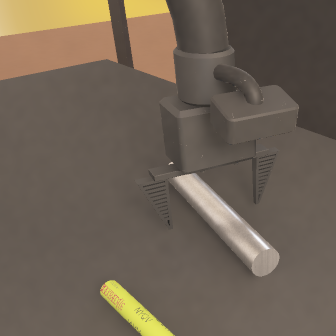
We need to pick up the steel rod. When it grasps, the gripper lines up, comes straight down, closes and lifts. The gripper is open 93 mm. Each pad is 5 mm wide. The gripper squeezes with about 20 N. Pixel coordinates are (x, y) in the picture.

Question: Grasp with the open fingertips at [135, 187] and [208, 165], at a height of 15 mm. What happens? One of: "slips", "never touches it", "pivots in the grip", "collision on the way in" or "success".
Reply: pivots in the grip
